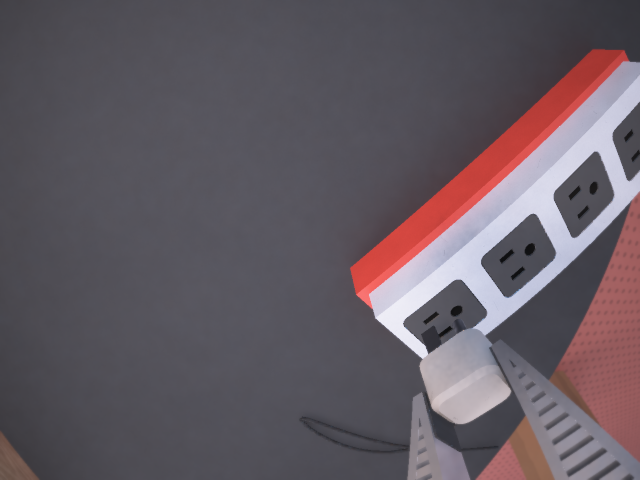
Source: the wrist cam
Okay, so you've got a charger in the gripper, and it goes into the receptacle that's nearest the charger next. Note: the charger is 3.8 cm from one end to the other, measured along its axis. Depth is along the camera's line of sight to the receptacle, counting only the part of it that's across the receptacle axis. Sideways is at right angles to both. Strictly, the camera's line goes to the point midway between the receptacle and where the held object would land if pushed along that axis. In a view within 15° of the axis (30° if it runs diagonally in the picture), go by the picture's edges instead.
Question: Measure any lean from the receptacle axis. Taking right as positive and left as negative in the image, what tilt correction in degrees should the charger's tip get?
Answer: -2°
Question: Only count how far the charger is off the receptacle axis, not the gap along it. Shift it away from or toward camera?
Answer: Away
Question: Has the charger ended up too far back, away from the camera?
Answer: No
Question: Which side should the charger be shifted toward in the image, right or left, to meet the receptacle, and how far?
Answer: Right, 2.9 mm
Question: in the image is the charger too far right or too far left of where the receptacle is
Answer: too far left
